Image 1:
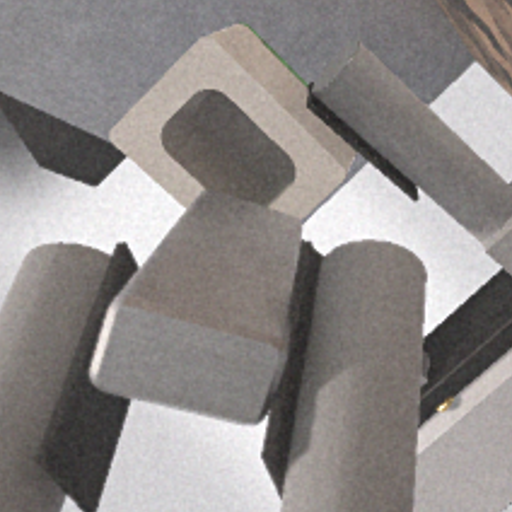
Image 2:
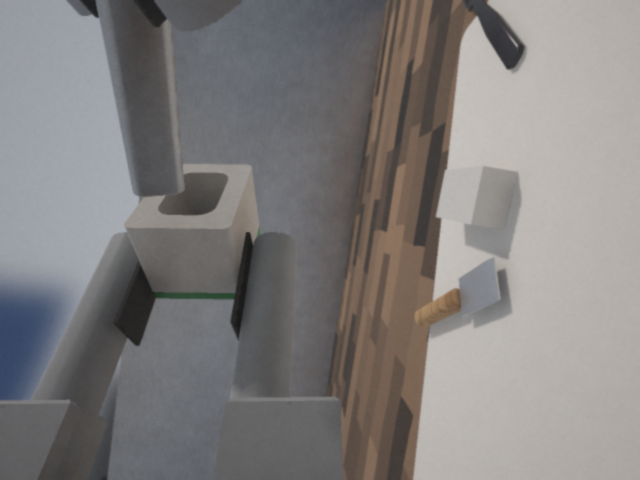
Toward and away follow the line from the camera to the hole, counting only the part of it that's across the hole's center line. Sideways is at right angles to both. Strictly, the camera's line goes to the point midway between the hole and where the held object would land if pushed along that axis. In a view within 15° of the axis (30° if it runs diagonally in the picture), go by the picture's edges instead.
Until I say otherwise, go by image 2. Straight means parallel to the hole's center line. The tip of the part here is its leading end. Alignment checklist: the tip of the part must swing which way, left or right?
right

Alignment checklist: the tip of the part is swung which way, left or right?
left

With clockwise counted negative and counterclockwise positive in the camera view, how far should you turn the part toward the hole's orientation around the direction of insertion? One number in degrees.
-26°

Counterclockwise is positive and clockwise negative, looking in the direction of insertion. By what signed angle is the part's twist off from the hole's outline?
+26°

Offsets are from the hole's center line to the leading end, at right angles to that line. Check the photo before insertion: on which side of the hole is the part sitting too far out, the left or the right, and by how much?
The left, 8.3 mm

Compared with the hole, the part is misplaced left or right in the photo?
Left

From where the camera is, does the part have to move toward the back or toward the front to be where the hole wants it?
back

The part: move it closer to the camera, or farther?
Farther

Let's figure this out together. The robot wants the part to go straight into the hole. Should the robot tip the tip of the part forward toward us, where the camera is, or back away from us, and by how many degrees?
Forward toward us, 6 degrees.

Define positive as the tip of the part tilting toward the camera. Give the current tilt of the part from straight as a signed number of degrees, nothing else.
-6

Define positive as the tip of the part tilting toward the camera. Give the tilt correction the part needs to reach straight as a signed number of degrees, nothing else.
6

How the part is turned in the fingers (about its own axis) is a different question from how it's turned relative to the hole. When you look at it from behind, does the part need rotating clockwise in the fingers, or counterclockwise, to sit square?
counterclockwise
